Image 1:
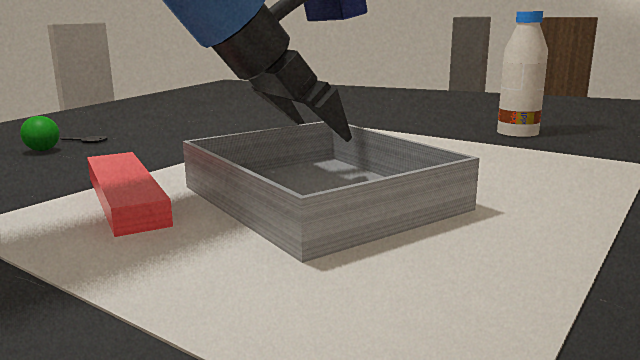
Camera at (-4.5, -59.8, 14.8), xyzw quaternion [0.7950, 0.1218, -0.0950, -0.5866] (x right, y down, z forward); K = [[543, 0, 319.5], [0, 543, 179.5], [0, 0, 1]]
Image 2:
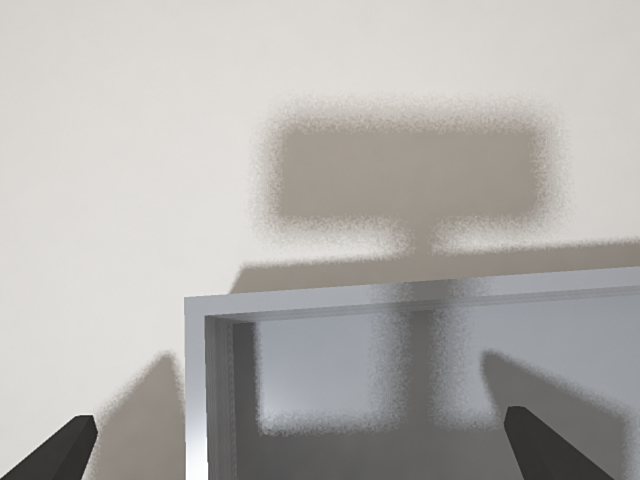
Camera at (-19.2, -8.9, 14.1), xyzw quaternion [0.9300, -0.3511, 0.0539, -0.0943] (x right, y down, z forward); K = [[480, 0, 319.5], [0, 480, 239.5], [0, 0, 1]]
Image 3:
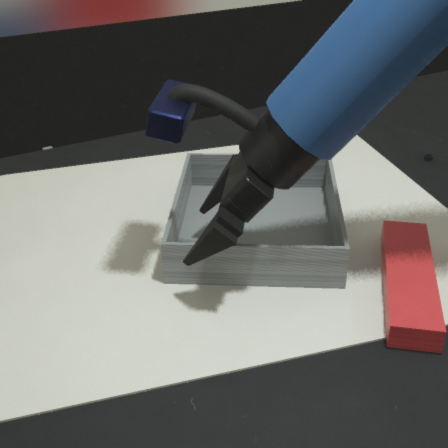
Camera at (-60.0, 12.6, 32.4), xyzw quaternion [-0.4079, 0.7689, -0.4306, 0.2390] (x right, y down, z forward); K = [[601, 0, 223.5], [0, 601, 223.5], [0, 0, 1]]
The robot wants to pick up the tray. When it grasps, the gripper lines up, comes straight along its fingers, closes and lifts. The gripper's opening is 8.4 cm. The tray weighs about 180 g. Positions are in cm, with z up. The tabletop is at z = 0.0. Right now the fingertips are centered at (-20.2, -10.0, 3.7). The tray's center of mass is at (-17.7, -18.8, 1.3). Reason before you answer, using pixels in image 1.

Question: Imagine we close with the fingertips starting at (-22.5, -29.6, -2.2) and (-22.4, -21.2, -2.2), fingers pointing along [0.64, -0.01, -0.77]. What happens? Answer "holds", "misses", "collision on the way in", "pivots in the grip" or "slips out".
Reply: Open fingertips: (208, 269) and (258, 226)
Their height above the table: -2.2 cm
Way in: a finger hits the tray at (194, 147).
Answer: collision on the way in
